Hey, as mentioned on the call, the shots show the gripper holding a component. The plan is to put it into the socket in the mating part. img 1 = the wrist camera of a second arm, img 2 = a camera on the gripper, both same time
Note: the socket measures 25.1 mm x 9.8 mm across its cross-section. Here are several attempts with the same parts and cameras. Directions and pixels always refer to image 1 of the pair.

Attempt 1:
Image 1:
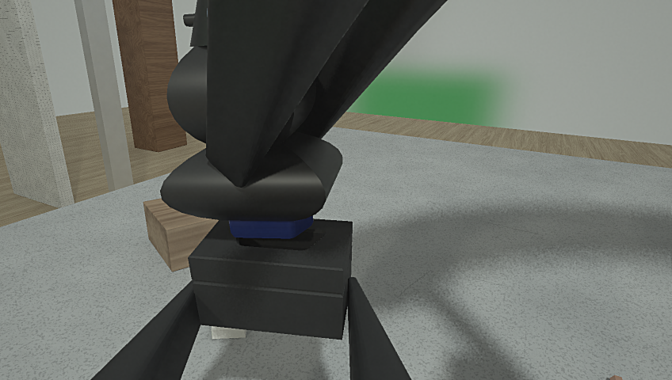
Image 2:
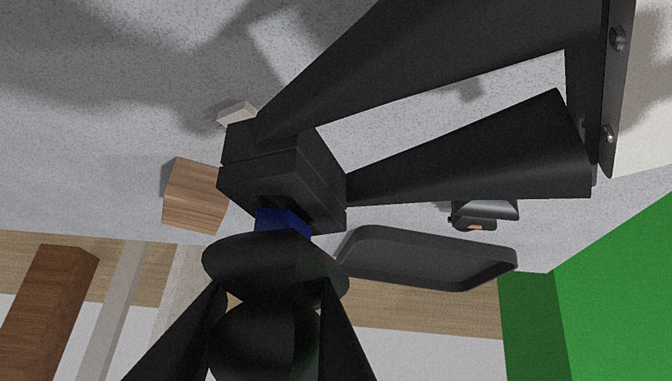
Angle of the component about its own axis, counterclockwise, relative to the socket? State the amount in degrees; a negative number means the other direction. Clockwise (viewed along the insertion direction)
-1

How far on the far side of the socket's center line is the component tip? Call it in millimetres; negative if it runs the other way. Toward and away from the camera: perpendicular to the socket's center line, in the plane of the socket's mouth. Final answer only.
2

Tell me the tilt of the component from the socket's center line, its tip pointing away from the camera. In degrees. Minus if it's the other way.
-4

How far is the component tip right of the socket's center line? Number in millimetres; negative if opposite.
-2

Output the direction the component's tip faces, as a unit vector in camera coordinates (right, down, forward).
[0.06, 0.93, 0.36]

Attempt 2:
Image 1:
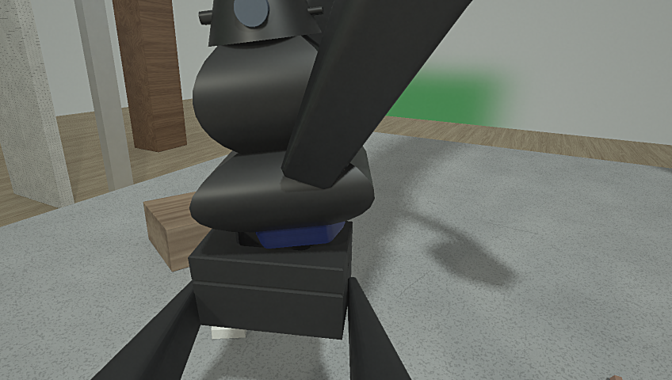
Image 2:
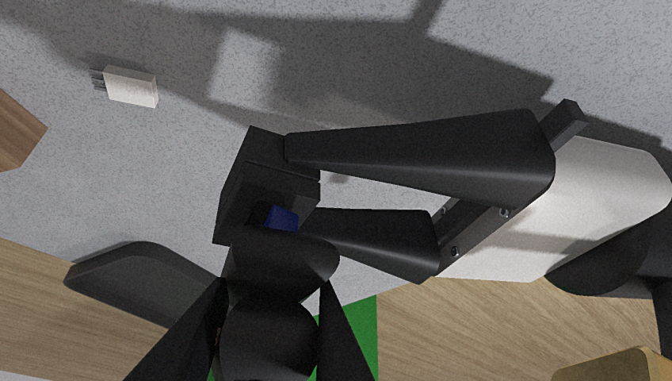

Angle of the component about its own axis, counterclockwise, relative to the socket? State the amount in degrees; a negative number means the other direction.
7

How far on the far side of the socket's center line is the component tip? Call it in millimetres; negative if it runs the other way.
-5

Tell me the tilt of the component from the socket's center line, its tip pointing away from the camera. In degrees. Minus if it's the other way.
-4

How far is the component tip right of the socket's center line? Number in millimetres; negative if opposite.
6

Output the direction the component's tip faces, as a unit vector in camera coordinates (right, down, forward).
[0.11, 0.92, 0.37]

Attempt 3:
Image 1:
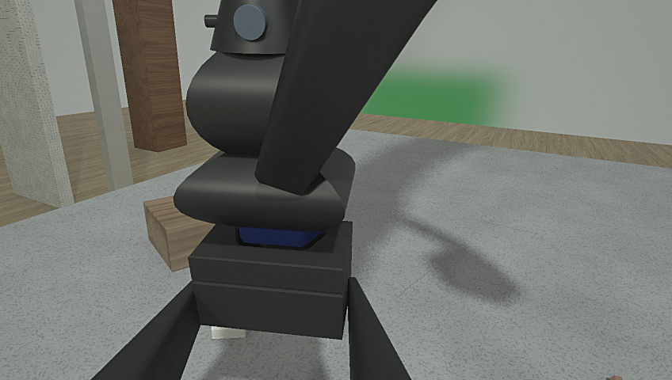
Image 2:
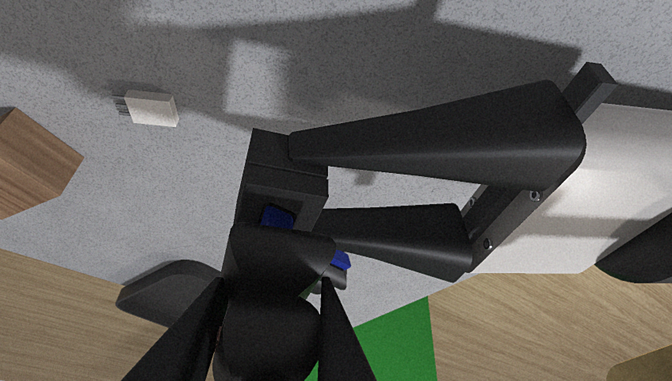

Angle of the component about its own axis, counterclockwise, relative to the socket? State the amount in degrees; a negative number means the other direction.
0

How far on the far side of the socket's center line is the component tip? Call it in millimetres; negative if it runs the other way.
0

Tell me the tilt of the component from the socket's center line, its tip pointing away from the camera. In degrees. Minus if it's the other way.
0

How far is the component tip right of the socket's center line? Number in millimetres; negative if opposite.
0

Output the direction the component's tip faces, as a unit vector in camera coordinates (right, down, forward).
[-0.01, 0.91, 0.42]

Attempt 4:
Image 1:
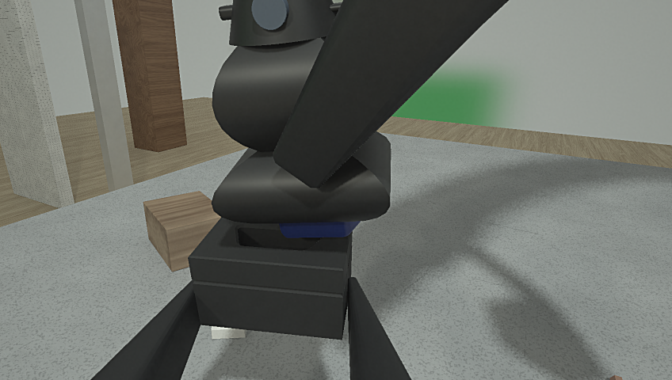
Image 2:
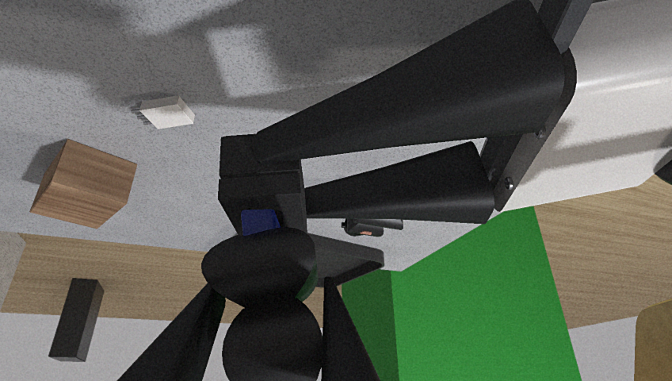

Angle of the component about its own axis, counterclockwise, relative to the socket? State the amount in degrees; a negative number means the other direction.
0

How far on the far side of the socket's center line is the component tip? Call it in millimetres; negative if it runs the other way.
-2

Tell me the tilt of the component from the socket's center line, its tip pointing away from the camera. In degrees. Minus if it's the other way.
4

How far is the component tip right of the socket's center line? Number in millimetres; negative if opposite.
11

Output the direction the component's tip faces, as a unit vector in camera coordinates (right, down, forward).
[0.11, 0.87, 0.49]

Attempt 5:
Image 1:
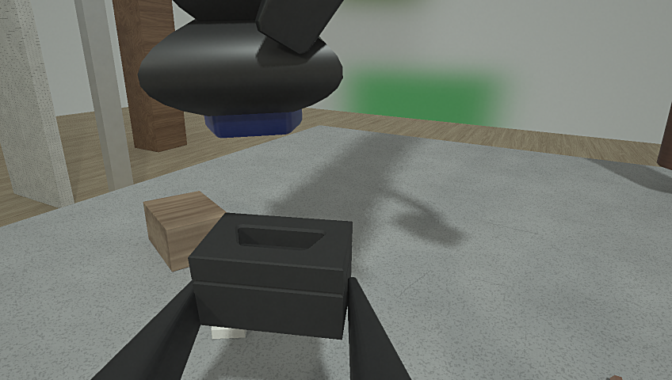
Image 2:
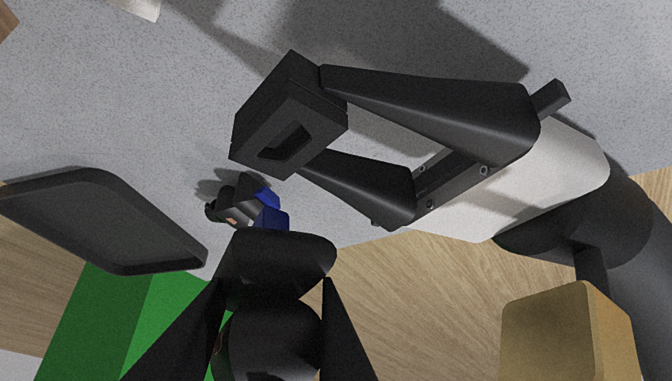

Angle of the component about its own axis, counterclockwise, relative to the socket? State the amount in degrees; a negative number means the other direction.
16

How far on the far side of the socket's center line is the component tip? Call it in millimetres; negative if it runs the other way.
3

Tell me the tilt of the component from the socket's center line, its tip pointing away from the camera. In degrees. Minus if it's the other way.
3

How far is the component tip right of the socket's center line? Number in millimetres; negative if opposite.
-4

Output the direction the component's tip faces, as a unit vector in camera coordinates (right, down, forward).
[0.01, 0.88, 0.47]
